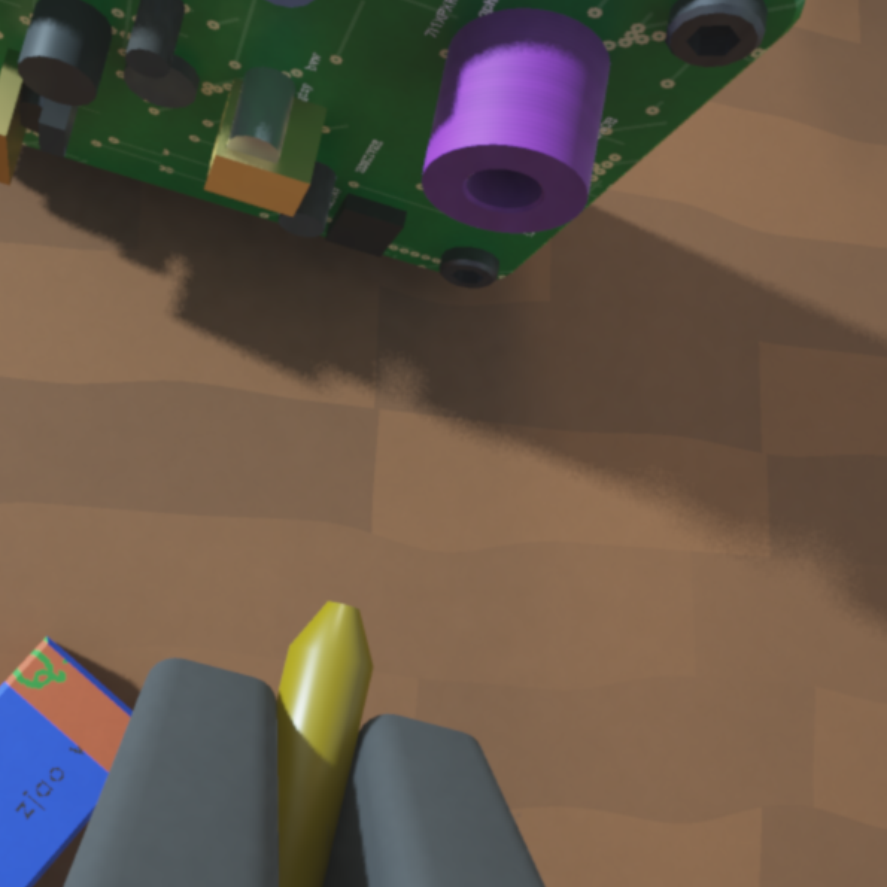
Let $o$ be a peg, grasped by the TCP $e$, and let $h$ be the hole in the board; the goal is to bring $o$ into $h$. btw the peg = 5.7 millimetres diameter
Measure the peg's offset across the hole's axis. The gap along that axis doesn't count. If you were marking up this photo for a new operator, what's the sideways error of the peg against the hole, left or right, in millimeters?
Left, 5.6 mm

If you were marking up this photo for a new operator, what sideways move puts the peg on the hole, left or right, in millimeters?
Right, 5.6 mm

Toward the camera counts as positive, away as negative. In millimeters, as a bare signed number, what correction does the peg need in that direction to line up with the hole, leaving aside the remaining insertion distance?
-7.1

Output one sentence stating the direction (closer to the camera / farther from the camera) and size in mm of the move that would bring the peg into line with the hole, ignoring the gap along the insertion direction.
Move it 7.1 mm farther from the camera.

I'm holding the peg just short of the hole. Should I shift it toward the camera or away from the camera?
I should shift it away from the camera.

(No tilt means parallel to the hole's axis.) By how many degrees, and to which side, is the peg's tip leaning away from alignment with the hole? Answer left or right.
2 degrees, right

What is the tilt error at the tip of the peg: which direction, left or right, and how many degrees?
Right, 2°

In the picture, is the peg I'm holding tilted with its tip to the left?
No
